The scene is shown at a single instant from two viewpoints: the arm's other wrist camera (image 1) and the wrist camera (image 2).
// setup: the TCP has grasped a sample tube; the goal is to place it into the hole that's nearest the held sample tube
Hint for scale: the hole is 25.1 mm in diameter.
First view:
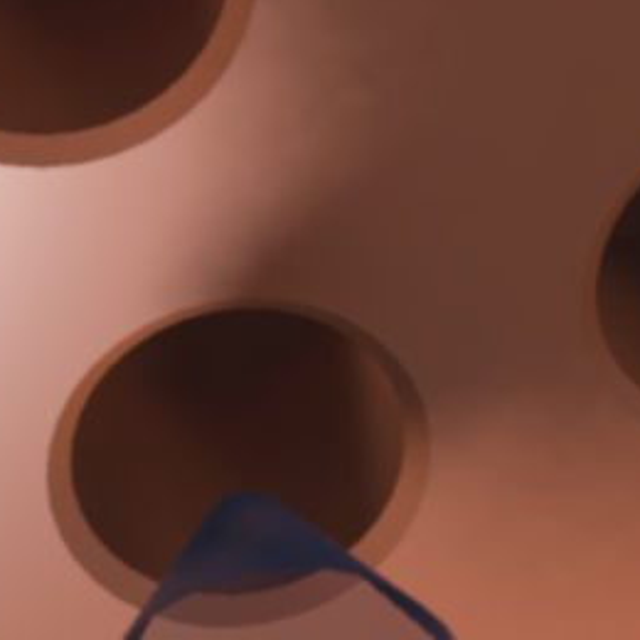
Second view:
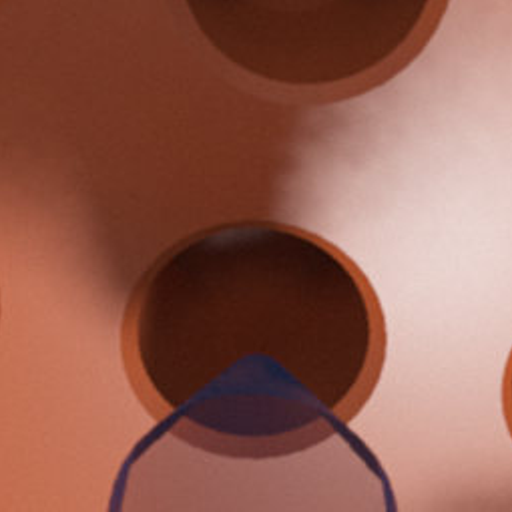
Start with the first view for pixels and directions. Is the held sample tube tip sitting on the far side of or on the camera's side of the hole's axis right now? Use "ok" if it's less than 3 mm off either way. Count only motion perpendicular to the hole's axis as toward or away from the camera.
ok
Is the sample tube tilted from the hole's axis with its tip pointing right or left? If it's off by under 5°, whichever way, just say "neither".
neither
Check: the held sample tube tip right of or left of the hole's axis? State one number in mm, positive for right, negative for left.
-0.4
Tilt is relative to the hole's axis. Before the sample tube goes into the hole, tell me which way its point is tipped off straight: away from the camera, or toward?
Away
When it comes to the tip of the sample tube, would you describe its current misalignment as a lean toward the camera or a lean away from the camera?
Away
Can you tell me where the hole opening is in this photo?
(242, 469)
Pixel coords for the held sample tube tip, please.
(245, 527)
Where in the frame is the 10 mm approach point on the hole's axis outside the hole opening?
(255, 556)
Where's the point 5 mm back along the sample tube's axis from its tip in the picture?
(252, 571)
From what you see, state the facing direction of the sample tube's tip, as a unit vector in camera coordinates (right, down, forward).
[-0.14, -0.29, 0.95]
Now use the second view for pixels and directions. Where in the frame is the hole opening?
(253, 343)
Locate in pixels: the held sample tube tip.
(257, 380)
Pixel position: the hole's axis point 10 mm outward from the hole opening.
(255, 398)
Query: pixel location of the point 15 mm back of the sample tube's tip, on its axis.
(254, 475)
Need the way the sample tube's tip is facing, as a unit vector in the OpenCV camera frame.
[0.04, -0.23, 0.97]
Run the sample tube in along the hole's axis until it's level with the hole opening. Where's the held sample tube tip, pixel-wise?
(256, 347)
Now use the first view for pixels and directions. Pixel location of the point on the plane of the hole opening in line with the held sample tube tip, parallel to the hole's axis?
(237, 475)
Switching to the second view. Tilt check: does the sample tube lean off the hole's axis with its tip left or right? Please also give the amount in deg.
Right, 2°
